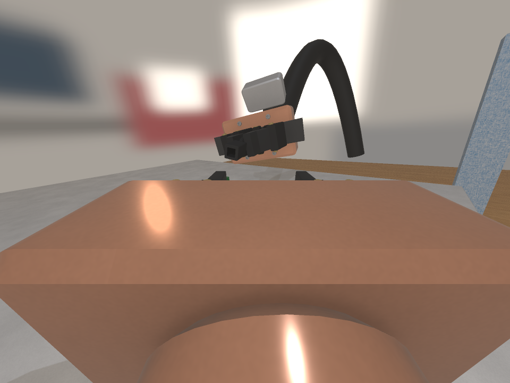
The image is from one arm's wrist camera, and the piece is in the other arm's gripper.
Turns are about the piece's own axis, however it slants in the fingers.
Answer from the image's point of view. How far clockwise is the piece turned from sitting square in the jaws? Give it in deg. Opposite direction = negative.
22
